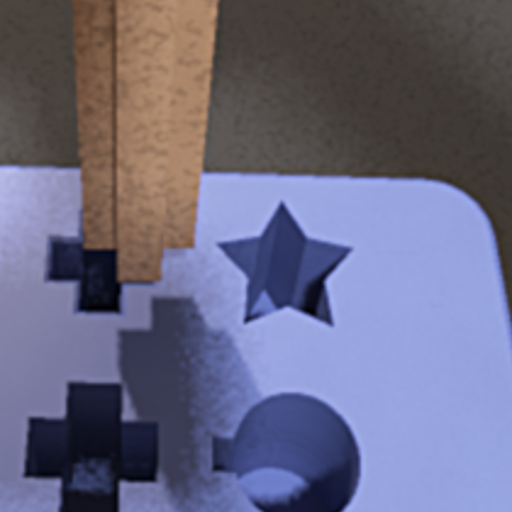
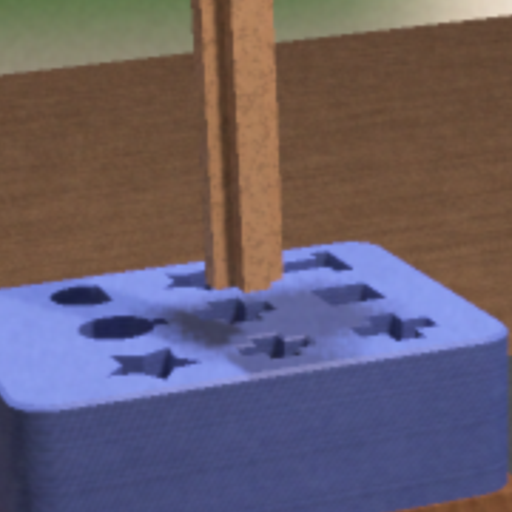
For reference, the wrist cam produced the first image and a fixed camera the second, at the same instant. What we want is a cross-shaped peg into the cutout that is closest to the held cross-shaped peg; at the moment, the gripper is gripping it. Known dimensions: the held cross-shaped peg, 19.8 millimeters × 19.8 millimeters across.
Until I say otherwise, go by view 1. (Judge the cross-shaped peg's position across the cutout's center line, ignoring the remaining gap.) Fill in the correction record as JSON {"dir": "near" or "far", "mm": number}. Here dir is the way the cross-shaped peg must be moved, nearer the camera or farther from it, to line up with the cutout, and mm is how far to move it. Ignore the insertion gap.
{"dir": "far", "mm": 2.8}
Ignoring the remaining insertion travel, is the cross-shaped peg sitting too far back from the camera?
No.
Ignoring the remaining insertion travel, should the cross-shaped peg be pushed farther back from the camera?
Yes.
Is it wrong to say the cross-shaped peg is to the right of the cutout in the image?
No
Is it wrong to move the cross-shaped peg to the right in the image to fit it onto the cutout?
Yes
